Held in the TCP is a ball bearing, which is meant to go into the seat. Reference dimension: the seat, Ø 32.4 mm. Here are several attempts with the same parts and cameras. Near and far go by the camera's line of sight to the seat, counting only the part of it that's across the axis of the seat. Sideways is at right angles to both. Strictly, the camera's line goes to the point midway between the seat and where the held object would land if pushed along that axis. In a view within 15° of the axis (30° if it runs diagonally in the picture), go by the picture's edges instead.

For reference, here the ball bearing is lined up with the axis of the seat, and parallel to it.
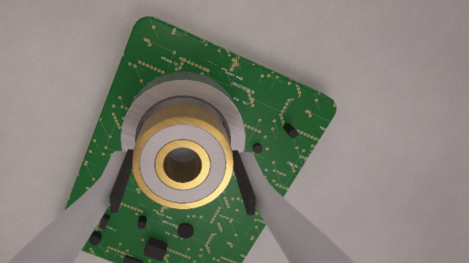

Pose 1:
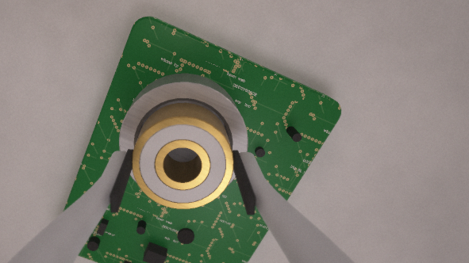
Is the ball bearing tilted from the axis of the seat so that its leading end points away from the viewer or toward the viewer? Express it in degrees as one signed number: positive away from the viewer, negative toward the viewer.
0
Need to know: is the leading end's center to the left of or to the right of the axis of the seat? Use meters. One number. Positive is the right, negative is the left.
0.000
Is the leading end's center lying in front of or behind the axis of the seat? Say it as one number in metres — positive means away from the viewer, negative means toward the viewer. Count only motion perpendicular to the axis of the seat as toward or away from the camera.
0.000
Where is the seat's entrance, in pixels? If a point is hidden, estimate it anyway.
(183, 146)
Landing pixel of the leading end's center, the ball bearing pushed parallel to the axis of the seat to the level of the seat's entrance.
(183, 146)

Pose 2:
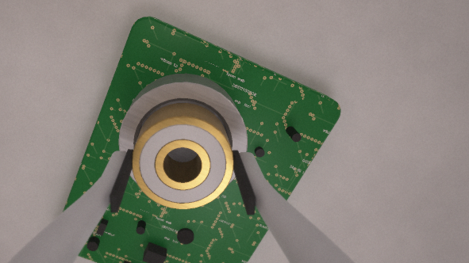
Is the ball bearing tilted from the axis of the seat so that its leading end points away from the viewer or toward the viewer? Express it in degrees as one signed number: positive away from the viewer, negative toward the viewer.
0
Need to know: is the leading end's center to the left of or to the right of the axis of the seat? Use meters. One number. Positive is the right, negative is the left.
0.000
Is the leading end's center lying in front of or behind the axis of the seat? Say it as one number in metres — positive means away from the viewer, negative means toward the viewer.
0.000
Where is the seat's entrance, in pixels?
(182, 146)
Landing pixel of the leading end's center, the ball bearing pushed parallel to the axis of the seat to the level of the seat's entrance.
(182, 146)

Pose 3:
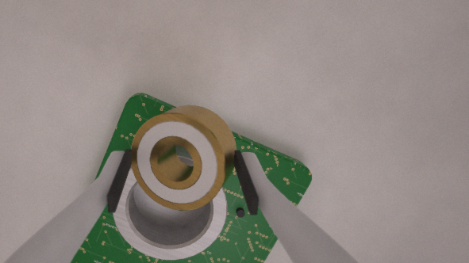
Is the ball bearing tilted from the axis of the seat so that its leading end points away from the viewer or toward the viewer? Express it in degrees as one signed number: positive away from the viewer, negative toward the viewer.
0
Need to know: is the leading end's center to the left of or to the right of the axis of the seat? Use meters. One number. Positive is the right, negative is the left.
0.008
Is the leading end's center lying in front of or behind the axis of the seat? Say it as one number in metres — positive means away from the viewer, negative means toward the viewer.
-0.027
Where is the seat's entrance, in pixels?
(169, 210)
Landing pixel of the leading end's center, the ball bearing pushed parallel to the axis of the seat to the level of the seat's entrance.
(191, 143)

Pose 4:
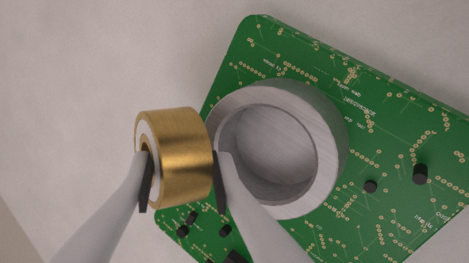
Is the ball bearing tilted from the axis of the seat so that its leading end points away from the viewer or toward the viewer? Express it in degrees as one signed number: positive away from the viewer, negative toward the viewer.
-26
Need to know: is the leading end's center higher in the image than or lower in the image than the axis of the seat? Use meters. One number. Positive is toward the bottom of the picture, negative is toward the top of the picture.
-0.014
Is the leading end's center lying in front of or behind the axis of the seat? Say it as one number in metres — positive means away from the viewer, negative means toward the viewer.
0.015
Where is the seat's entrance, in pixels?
(261, 156)
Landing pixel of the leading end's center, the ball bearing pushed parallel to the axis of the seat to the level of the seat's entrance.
(205, 145)

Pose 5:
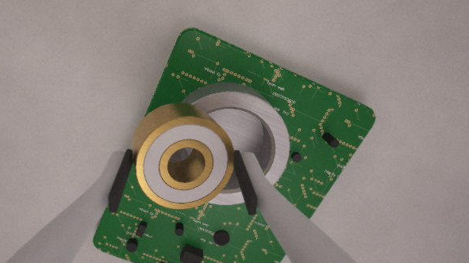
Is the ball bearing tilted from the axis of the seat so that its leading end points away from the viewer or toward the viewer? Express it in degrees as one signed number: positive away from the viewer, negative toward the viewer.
-2
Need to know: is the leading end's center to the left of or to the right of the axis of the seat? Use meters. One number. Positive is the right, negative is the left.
-0.018
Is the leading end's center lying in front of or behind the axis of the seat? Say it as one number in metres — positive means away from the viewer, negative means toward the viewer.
-0.007
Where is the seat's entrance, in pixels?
(227, 152)
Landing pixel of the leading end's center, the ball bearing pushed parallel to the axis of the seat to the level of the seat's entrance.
(176, 140)

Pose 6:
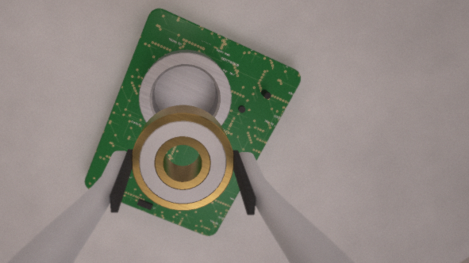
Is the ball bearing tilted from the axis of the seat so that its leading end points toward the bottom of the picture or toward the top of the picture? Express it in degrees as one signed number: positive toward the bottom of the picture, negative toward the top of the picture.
5
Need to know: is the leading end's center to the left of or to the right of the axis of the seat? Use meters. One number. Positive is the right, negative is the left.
-0.001
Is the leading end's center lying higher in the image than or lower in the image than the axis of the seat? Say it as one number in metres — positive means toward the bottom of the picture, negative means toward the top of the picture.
0.006
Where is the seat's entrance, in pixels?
(184, 100)
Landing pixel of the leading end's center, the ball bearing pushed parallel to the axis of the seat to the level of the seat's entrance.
(182, 111)

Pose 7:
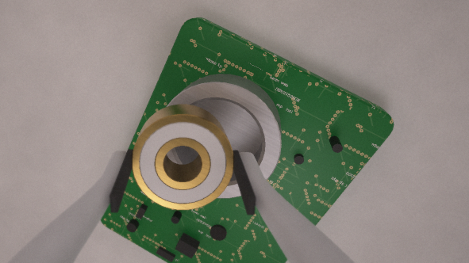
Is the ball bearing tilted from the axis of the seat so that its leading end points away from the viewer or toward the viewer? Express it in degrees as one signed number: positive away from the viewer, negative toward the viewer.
10
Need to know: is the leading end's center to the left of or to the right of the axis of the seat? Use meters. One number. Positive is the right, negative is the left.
-0.010
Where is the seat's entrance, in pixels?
(216, 143)
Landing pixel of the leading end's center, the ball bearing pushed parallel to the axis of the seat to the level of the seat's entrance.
(187, 140)
